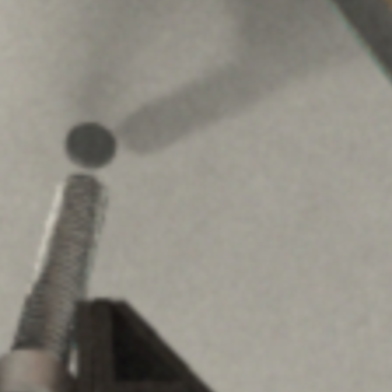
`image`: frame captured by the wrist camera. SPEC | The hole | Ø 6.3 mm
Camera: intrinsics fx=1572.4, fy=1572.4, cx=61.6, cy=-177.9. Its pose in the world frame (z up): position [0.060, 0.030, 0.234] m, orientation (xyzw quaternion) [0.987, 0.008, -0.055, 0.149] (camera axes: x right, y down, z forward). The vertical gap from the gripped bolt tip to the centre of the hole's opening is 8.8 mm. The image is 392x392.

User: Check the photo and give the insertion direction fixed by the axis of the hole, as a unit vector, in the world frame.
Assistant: [0.00, 0.00, -1.00]
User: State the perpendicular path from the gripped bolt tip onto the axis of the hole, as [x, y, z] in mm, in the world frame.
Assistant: [0.0, 1.2, 0.0]
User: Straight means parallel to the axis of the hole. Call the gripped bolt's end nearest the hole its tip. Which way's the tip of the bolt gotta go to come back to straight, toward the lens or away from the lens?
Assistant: Toward
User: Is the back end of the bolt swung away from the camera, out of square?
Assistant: No
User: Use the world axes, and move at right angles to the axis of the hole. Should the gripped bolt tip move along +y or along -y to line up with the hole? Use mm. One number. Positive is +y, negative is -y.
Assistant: +1.2
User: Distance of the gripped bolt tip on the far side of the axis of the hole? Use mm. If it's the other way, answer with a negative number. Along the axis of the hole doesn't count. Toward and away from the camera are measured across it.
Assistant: +1.2
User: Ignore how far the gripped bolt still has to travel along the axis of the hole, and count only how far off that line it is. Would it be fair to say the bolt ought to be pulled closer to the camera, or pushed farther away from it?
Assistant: pulled
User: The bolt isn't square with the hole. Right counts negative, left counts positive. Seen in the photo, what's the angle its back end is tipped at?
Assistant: 2°
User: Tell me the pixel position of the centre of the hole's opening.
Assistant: (90, 146)
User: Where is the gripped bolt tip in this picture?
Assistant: (83, 193)
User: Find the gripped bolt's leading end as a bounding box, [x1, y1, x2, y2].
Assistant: [58, 170, 108, 216]
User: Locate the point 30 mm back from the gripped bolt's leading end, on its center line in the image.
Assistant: (43, 345)
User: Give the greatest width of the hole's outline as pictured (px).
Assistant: 53 px
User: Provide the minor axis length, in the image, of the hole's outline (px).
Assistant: 47 px
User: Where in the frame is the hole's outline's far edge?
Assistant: (86, 169)
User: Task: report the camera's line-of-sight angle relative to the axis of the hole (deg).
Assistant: 29°
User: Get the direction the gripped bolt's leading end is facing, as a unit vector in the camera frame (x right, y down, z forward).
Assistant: [0.14, -0.26, 0.96]
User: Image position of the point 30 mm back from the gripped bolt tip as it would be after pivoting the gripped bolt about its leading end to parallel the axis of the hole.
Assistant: (52, 356)
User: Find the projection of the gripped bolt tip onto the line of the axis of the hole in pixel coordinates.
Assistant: (83, 184)
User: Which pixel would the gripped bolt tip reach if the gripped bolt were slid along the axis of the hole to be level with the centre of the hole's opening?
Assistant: (90, 155)
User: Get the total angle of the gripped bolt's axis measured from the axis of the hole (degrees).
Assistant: 3°
